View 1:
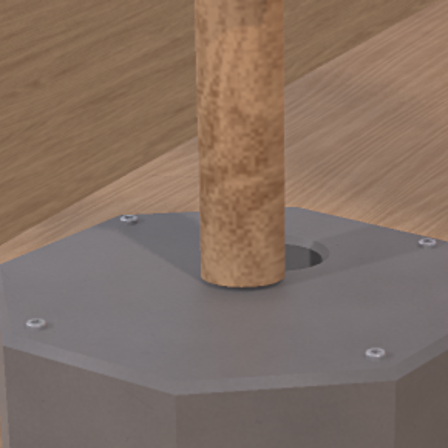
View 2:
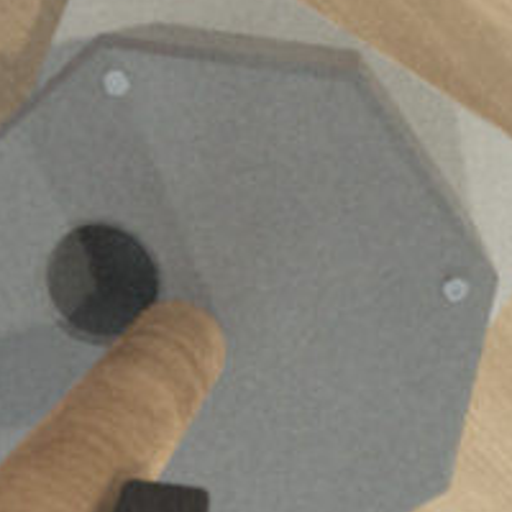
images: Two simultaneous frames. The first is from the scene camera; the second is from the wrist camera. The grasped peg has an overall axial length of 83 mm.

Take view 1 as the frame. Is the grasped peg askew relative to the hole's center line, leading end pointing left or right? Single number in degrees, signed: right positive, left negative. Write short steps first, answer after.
Leading end at [243, 275]
50 mm back along its center line: [239, 33]
If it were straight, that would be at [241, 37]
The difference has a component of 1.7 px left
At about 5.0 px/mm, that's 1.7 / 5.0 = 0.3 mm
Its back end leans asin(0.3 / 50) = 0° that way
So: 0

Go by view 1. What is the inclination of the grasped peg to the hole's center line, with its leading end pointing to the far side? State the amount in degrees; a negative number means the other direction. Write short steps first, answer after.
If it were straight, the grasped peg would be seen about 70° from end-on
It's seen about 74° from end-on
Its back end leans 74 - 70 = 4° to the far side, so its leading end points to the near side
So: -4

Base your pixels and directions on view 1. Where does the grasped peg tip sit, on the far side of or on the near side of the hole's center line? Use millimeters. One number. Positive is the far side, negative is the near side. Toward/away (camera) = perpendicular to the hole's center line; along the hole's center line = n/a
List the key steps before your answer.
View 1: leading end at [243, 275], hole at [275, 252]
View 2: leading end at [177, 347], hole at [100, 283]
Let g be the gap along the axis, d the offset away from view 1's camera, and s the offset to the right in view 1
s ≈ -6.9 mm
In view 1 it looks -4.7 mm out along the axis: 0.94 g + 0.33 d = -4.7
In view 2 it looks 17.8 mm across the axis (right is positive): -0.9 d - 0.44 s = 17.8
Solving: g = 0.8 mm, d = -16.4 mm
So: -16.4

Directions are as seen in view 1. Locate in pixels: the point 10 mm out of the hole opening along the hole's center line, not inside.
[275, 208]

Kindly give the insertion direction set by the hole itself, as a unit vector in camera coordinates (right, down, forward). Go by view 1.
[-0.02, 0.89, 0.46]

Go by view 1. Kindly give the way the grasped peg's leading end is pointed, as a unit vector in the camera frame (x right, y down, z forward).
[-0.01, 0.92, 0.40]

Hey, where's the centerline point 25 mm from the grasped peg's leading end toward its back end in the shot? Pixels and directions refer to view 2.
[141, 396]

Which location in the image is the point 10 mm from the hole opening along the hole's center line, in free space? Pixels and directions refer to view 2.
[86, 299]

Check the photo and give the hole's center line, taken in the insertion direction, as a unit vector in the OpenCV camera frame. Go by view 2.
[0.08, -0.46, 0.89]

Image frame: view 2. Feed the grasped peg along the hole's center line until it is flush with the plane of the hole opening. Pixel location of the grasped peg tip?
[178, 346]

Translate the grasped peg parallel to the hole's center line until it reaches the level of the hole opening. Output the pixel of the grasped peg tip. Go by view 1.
[243, 278]

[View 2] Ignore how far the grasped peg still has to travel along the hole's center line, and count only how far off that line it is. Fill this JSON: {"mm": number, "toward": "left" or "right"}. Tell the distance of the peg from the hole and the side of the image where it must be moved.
{"mm": 13.7, "toward": "left"}

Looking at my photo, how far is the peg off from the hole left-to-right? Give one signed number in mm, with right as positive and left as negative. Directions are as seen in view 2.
+13.7 mm
